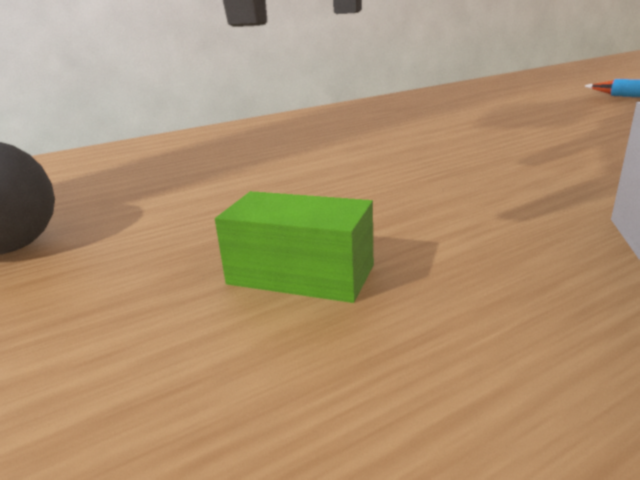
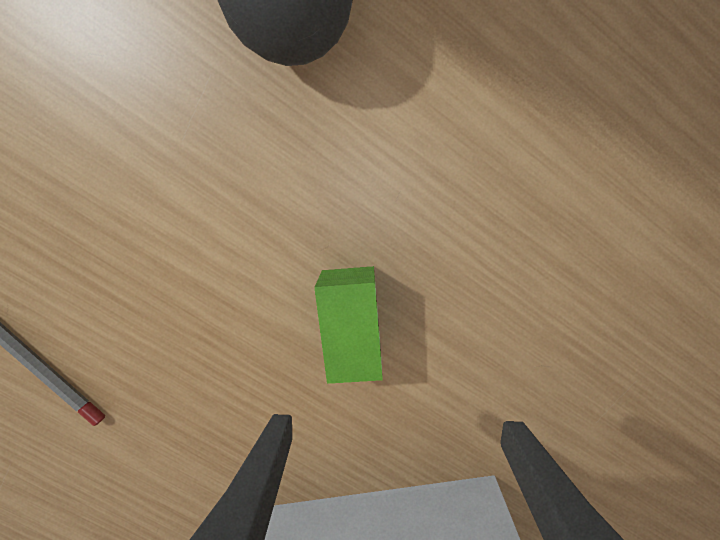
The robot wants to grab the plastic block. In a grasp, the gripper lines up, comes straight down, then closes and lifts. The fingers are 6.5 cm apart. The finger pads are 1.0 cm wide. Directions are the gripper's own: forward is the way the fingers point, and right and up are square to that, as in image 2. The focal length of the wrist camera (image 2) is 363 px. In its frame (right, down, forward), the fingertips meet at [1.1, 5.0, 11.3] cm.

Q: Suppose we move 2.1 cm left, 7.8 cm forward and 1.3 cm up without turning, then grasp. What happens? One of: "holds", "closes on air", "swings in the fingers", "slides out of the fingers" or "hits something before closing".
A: holds

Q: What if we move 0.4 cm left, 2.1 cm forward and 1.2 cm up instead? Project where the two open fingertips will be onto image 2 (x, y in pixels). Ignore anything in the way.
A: [291, 357] and [474, 362]

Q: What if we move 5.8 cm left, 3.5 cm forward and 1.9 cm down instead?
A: [175, 402] and [328, 406]

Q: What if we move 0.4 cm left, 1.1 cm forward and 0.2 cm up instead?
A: [287, 398] and [479, 404]
